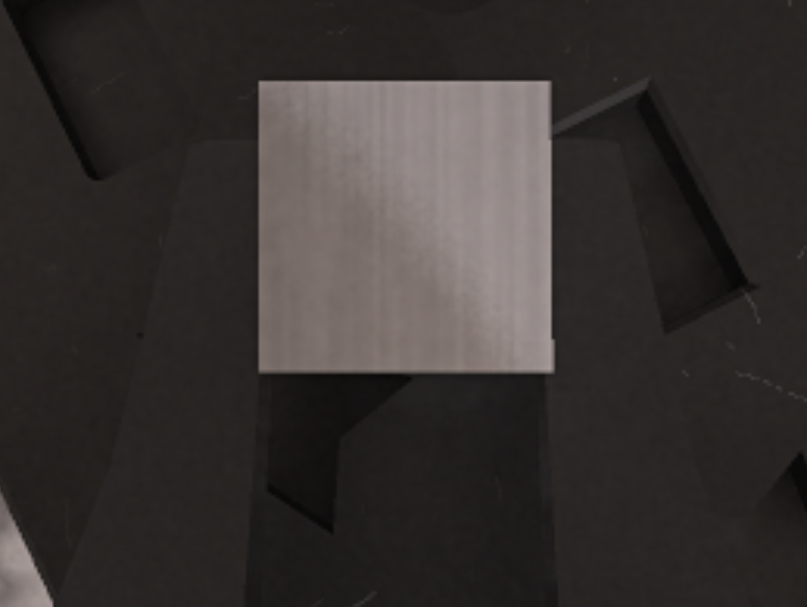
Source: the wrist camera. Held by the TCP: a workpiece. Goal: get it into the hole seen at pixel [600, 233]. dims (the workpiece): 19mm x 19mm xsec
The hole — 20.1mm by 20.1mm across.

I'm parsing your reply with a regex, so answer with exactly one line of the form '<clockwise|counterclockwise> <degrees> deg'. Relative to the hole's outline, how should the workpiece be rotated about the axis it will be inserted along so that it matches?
counterclockwise 27 deg
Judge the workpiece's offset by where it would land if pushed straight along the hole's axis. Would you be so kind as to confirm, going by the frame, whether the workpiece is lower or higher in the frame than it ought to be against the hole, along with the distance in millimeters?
Lower, 3.2 mm
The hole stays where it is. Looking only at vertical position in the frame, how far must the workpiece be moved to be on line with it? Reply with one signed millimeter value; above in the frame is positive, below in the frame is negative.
+3.2 mm
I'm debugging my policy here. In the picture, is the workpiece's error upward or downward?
Downward
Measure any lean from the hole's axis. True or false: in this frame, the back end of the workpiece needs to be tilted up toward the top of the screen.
True
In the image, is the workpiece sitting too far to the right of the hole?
No
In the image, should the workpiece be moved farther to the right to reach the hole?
Yes
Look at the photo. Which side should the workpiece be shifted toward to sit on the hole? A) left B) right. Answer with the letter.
B
